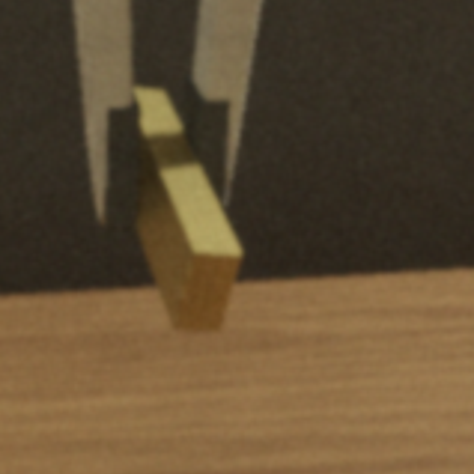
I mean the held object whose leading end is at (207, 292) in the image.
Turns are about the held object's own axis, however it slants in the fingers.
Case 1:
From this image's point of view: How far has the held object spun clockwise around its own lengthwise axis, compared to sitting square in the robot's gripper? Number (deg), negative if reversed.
12
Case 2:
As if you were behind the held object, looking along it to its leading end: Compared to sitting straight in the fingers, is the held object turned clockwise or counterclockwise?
counterclockwise
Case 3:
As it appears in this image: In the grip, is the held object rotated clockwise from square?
yes
